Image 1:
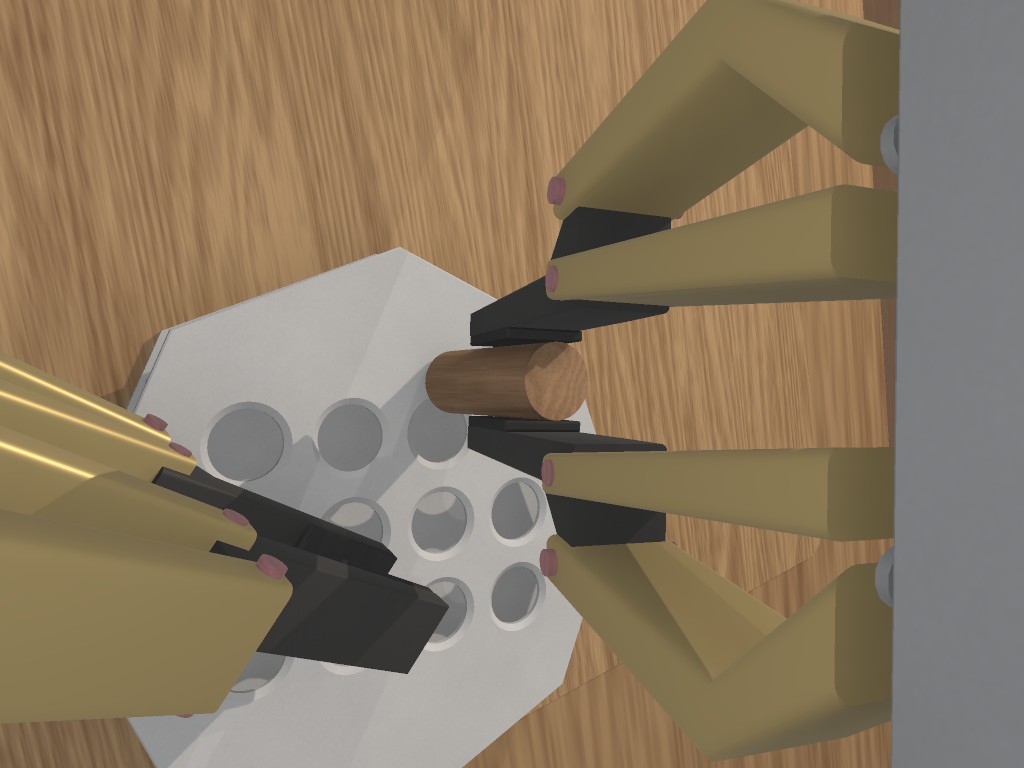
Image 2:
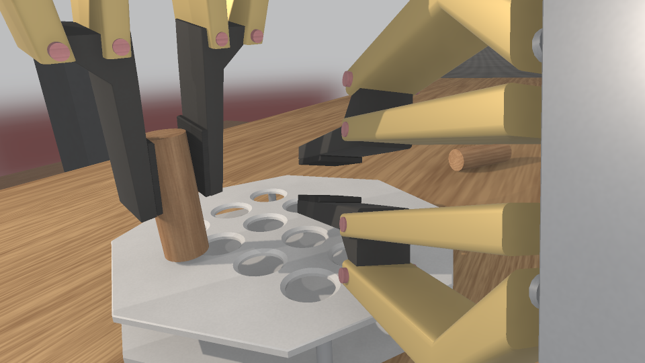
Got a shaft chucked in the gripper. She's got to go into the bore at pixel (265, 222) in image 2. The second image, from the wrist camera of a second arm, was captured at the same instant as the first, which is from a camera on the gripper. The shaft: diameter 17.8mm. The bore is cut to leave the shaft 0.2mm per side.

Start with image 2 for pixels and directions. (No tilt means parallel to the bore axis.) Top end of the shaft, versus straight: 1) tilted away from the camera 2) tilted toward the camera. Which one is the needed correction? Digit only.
1

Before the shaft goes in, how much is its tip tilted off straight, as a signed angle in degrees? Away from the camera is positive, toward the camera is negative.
+2°

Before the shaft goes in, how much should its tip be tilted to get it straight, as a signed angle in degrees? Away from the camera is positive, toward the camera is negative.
-2°

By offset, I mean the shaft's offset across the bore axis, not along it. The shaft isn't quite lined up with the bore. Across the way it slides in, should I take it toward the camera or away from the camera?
away

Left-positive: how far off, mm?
35.6 mm

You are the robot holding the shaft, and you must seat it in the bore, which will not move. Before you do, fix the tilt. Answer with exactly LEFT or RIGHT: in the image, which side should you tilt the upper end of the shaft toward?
RIGHT

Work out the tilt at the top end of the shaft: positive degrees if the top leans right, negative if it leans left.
-2°
